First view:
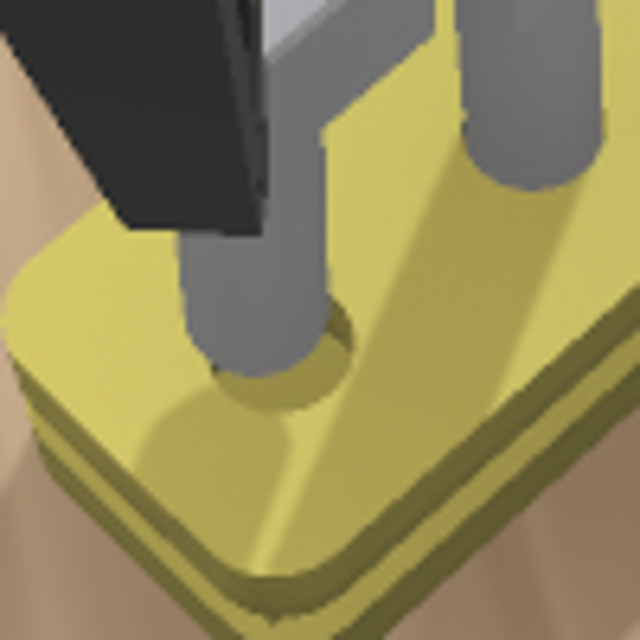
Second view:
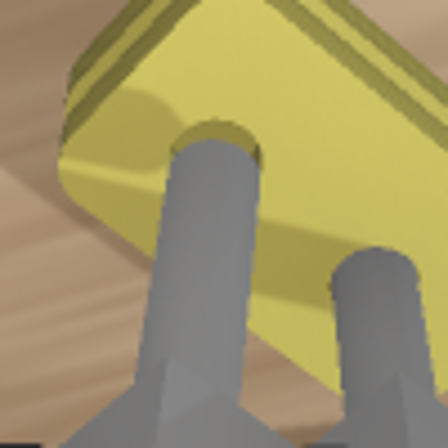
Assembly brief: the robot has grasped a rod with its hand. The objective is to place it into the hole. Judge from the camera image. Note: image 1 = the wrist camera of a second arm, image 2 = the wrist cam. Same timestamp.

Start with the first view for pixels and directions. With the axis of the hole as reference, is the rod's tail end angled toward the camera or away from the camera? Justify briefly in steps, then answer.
If it were straight, the rod would be seen about 28° from end-on
It's seen about 22° from end-on
Its tail end leans 28 - 22 = 6° toward the camera, so its tip points away from the camera
Answer: Toward
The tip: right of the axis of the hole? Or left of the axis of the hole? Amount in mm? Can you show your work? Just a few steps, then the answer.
Tip at [256, 316], hole at [280, 345]
Gap along the axis ≈ 4.2 mm
Pushed straight in, it lands at [262, 345]
Its miss has a component of 18.4 px left
Scale that way ≈ 15.1 px/mm
Offset = 18.4 / 15.1 = 1.2 mm
Answer: Left, 1.2 mm
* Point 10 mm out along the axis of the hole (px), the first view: [268, 275]
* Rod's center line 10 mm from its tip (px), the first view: [252, 256]
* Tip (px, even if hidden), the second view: [215, 171]
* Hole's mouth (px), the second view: [215, 161]
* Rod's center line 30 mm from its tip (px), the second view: [190, 360]
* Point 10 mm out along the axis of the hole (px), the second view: [215, 211]
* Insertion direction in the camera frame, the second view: [0.01, -0.62, 0.78]
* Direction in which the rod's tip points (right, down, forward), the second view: [0.08, -0.67, 0.74]
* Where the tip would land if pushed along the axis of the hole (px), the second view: [214, 151]
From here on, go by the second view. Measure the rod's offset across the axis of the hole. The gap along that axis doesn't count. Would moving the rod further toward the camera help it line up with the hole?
No
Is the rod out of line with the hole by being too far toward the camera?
Yes
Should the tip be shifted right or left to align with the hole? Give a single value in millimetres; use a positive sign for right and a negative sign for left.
0.1
